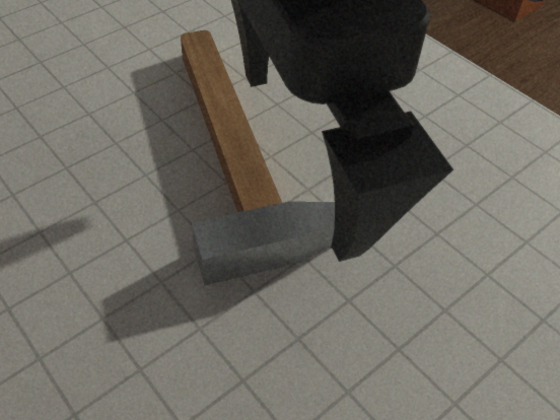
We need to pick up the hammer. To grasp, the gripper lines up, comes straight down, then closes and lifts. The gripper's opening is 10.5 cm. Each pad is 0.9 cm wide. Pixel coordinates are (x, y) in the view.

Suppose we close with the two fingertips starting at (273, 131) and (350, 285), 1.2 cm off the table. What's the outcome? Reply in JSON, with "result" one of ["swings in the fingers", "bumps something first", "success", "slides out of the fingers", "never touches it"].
{"result": "success"}
